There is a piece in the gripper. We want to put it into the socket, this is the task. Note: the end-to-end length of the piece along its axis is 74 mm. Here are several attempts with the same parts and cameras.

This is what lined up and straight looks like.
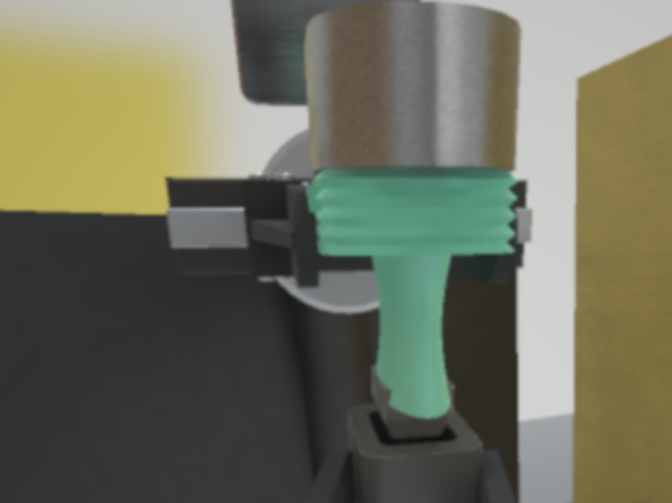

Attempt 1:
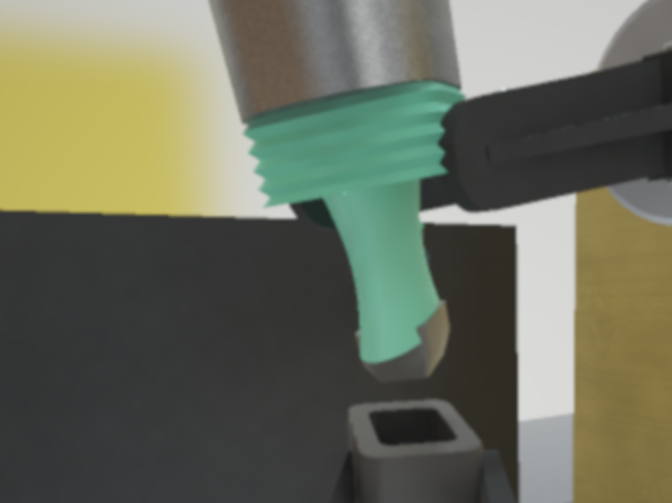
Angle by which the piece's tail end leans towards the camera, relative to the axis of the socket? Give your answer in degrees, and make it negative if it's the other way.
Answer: 3

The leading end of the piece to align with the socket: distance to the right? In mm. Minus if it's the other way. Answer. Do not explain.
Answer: -0.6

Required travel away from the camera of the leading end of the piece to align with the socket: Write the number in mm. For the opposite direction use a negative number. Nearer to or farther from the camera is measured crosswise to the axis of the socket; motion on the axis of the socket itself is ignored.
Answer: -1.9
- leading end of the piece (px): (412, 367)
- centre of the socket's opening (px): (410, 424)

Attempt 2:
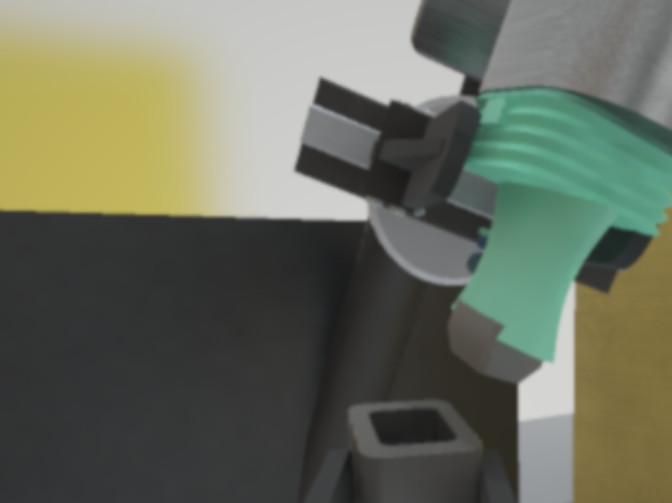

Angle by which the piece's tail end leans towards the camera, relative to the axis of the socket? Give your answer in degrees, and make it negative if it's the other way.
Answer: -2

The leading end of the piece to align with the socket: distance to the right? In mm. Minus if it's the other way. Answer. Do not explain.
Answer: -16.3

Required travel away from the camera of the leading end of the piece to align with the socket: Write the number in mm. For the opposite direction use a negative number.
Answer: -5.4
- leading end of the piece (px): (484, 366)
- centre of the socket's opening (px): (410, 424)

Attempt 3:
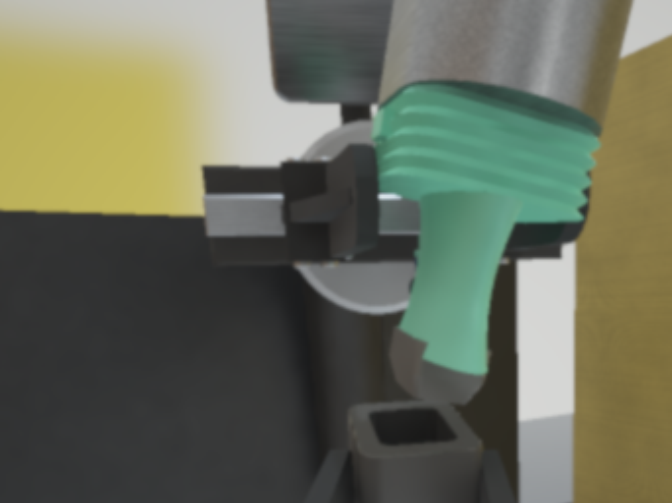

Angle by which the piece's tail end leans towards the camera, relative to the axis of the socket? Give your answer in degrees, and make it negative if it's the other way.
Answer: -5

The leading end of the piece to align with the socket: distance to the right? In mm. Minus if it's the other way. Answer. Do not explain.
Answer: -4.1

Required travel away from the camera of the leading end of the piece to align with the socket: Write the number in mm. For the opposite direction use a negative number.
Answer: 7.3
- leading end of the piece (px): (429, 392)
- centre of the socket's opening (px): (410, 424)

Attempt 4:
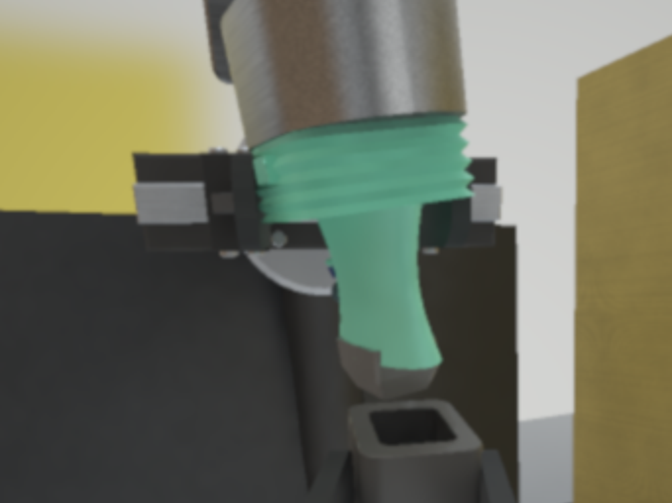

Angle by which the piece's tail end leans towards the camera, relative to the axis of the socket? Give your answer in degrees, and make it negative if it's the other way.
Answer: 1

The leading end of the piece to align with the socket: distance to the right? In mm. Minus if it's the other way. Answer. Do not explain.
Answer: 4.1

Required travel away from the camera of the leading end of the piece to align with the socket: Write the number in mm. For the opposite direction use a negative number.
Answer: -4.4
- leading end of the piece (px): (391, 386)
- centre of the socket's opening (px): (410, 424)

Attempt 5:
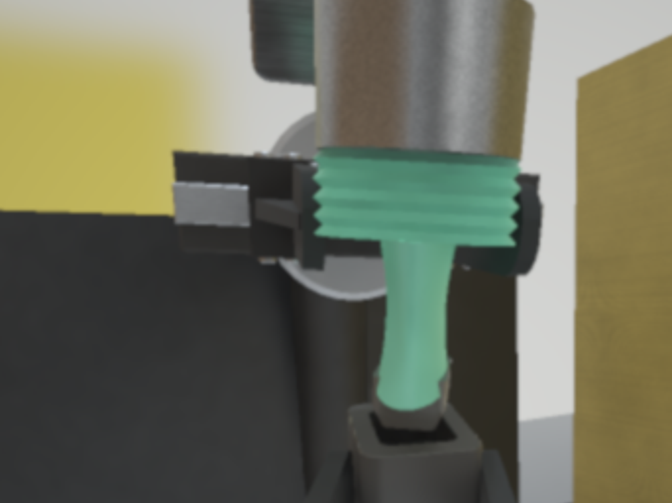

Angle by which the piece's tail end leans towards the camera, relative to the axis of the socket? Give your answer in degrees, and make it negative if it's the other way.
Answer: 1

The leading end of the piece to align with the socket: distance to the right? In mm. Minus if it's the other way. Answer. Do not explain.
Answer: -0.4

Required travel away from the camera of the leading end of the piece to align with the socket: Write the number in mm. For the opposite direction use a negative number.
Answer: 1.9
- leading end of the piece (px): (412, 415)
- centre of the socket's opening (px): (410, 424)

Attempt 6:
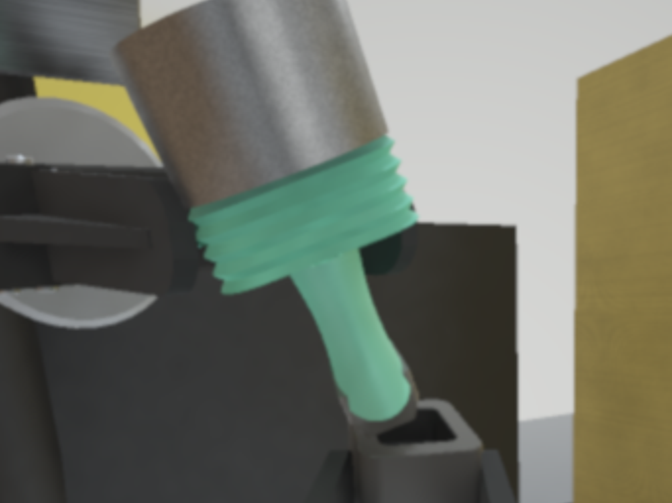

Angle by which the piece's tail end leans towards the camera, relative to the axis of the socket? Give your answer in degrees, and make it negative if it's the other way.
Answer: 8

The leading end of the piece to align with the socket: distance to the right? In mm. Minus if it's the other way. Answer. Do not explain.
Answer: 5.5

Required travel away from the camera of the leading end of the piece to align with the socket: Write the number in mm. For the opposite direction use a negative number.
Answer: 3.0
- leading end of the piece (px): (385, 412)
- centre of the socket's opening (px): (410, 424)

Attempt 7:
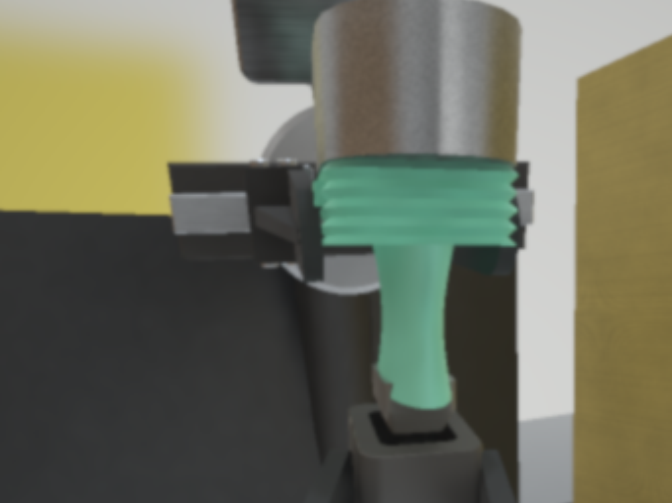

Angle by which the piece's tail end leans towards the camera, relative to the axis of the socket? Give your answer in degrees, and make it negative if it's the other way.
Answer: -3

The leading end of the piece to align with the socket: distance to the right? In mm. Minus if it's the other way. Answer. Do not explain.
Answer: -0.2

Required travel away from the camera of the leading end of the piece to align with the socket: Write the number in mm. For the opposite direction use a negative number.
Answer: 0.0
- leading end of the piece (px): (411, 422)
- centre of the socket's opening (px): (410, 424)
